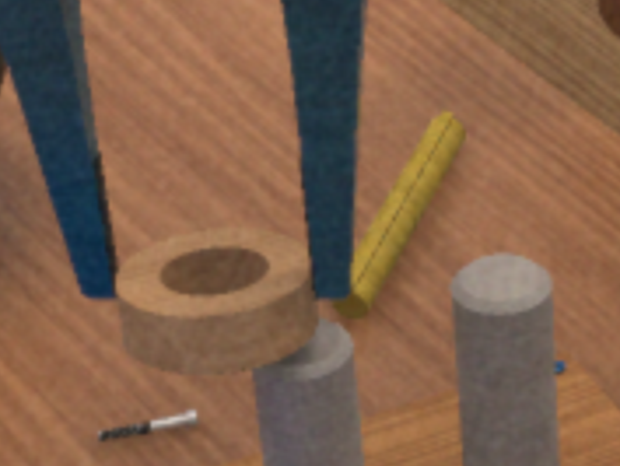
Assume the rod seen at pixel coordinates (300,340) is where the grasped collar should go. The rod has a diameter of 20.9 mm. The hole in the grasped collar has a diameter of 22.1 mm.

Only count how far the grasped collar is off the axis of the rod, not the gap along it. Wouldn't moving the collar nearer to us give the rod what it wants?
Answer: Yes

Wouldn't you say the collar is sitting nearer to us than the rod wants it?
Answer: No

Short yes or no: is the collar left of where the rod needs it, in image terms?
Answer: Yes

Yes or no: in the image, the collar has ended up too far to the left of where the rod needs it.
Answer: Yes

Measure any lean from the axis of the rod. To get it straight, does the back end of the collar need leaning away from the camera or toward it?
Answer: Toward the camera

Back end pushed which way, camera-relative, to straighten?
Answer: Toward the camera.
